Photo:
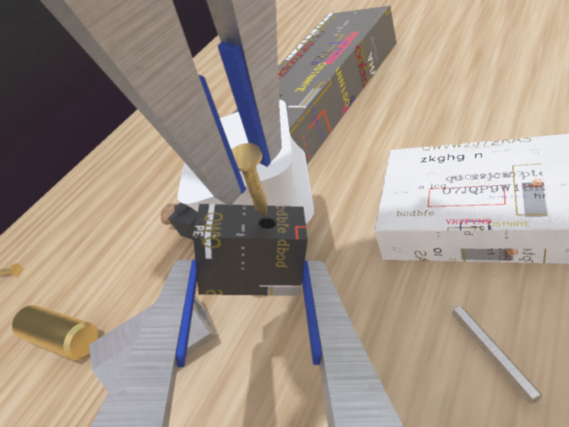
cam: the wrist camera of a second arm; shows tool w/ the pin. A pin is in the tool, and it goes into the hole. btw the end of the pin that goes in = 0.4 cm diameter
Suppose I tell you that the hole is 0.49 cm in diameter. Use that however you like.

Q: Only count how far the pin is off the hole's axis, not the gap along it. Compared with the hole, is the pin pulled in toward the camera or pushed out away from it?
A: Pushed out

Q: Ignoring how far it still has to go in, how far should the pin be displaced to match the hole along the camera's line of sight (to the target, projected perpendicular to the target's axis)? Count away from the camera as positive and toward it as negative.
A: -2.6 mm

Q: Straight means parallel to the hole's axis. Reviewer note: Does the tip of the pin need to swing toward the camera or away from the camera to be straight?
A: The tip needs to swing 16° toward the camera.

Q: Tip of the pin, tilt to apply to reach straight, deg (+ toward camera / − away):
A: 16°

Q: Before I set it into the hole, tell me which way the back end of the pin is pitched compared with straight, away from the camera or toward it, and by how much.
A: Toward the camera by 16°

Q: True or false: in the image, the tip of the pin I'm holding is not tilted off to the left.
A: True

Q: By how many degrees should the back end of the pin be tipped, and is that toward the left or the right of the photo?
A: 13°, toward the right.

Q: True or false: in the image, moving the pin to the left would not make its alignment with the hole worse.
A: False
